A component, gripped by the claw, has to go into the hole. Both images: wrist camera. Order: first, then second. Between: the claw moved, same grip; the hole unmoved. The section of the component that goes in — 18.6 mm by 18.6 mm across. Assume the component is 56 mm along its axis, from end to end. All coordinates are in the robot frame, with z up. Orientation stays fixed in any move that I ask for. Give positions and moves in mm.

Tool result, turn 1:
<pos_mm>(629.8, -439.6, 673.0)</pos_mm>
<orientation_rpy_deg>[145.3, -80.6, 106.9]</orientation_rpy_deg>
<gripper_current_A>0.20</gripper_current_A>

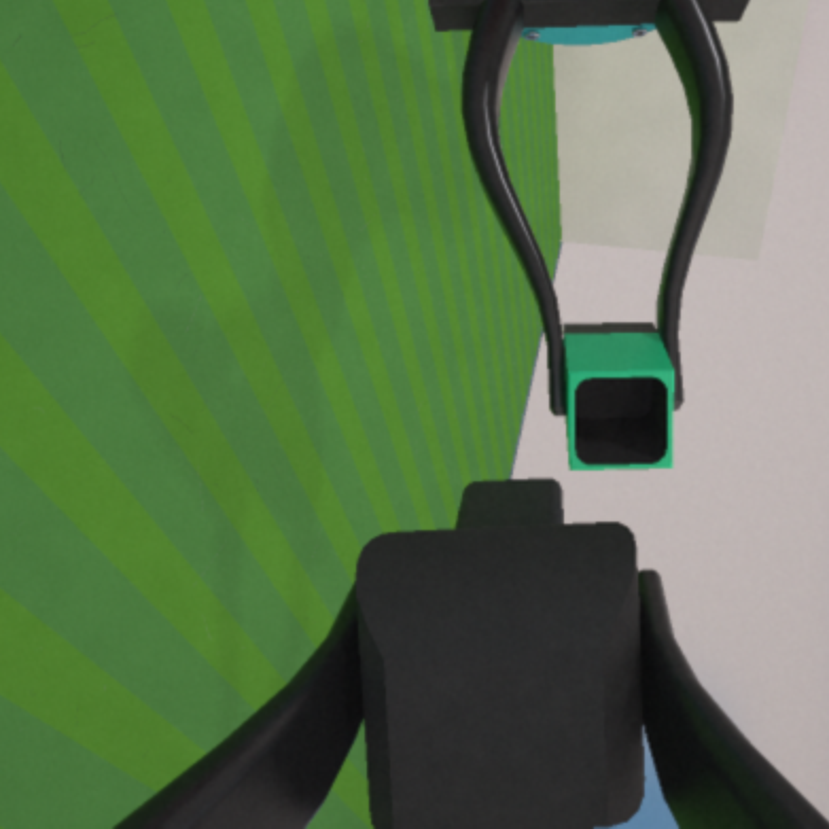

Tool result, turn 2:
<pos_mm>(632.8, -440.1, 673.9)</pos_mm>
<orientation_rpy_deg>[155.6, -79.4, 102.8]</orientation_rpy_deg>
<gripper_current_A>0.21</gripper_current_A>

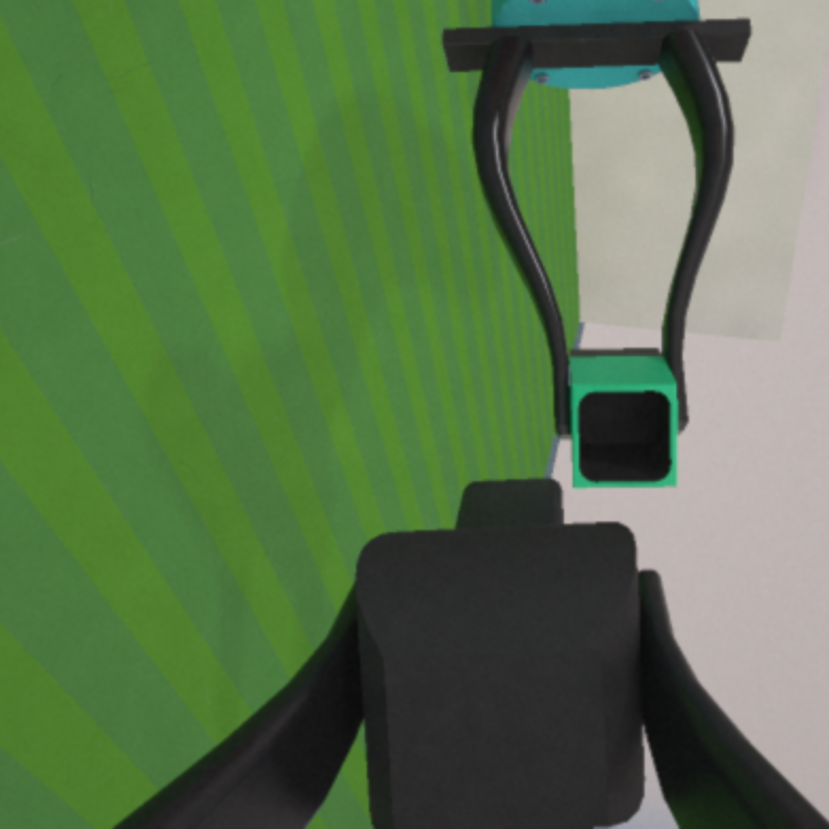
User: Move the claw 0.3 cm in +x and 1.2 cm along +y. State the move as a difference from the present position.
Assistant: (3.0, 12.0, 0.0)
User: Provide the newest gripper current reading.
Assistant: 0.21 A
